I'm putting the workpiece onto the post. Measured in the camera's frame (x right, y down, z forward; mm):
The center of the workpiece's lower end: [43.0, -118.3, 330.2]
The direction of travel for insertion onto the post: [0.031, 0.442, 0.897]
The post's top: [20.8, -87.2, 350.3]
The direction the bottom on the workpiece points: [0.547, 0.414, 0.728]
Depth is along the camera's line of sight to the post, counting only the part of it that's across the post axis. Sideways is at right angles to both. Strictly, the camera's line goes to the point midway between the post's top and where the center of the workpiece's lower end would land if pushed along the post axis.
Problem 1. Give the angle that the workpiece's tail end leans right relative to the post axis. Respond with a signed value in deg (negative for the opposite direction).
-32
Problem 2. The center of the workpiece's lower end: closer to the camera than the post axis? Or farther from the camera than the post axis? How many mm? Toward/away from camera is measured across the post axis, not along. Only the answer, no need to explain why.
farther, 21.2 mm
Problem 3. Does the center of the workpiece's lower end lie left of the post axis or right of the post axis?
right
